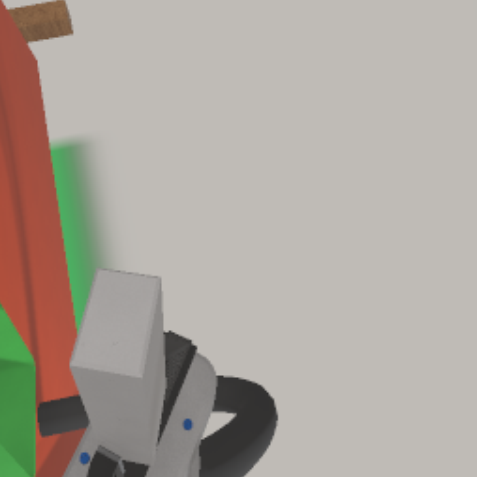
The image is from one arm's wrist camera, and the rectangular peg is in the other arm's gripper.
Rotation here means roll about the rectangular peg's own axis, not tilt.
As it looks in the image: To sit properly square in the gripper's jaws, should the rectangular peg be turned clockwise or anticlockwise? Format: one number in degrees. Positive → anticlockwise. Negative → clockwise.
-15
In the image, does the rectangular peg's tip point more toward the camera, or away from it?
Toward
